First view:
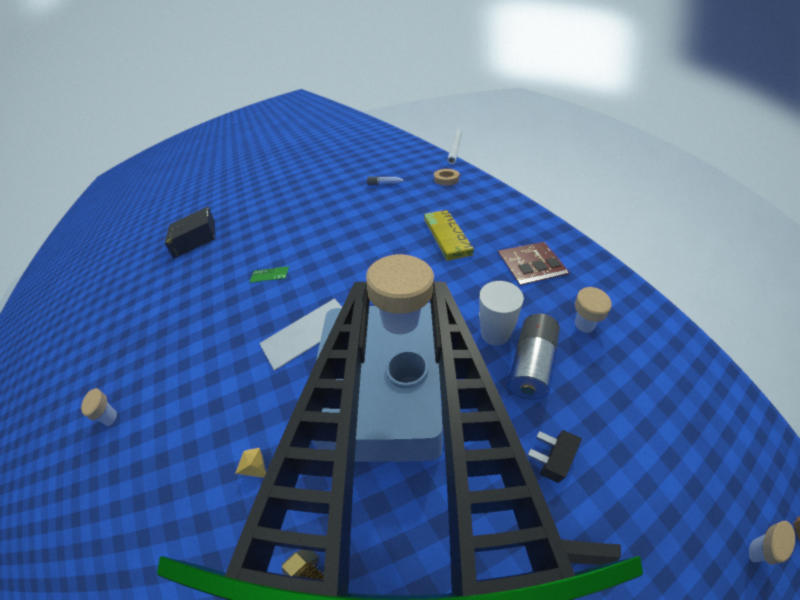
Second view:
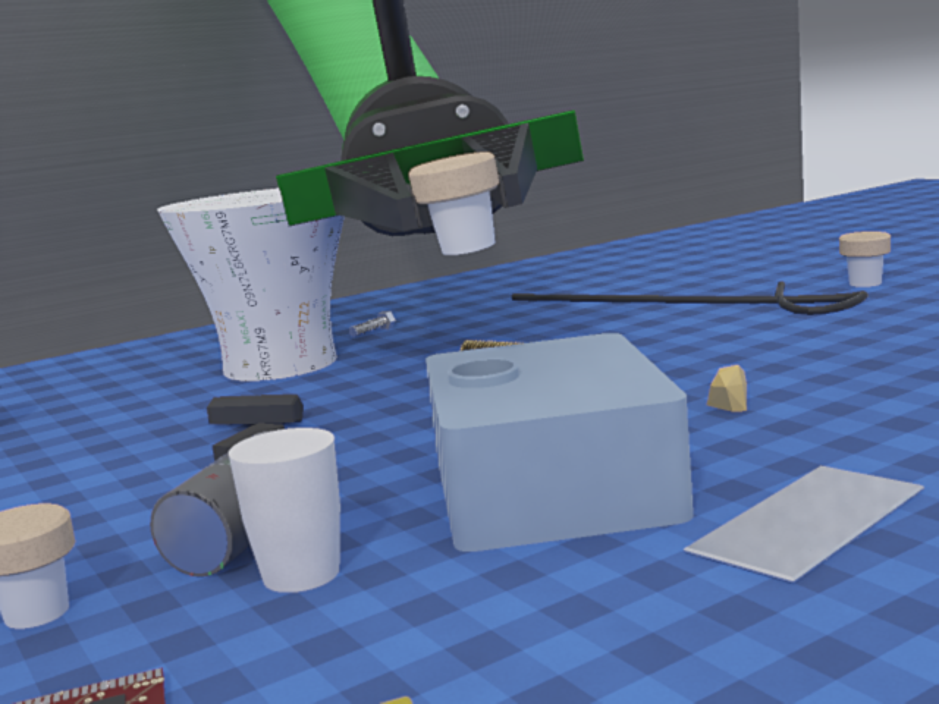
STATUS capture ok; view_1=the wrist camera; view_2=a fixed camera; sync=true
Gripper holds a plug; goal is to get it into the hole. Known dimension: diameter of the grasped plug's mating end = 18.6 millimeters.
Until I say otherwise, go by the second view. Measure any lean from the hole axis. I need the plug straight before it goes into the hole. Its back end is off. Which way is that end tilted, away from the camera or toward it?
Toward the camera.
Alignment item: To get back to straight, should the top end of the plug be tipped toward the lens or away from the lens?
The top end should be tipped 2° away from the lens.
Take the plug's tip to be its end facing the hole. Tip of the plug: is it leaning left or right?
Right.
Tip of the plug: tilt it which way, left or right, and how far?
6° to the left
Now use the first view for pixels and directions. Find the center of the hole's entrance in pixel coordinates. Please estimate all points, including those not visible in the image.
x=406, y=366
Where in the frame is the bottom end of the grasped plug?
x=400, y=320
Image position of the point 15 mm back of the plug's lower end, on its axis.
x=400, y=295
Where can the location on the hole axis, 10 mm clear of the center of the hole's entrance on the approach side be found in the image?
x=405, y=355
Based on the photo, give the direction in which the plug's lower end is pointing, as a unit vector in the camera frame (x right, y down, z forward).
[0.00, 0.72, 0.69]
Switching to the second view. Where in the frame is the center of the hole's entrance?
x=482, y=367
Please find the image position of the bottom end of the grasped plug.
x=468, y=247
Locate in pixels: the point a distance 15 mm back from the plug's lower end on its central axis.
x=458, y=199
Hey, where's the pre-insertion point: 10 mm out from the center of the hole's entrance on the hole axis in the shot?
x=479, y=336
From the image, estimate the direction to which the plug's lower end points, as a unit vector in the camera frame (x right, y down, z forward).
[0.20, 0.94, 0.27]
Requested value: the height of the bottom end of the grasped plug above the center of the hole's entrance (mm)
38.1
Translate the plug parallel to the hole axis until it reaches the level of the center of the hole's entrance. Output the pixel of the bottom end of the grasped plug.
x=481, y=367
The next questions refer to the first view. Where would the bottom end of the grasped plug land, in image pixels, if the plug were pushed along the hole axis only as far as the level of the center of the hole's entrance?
x=407, y=367
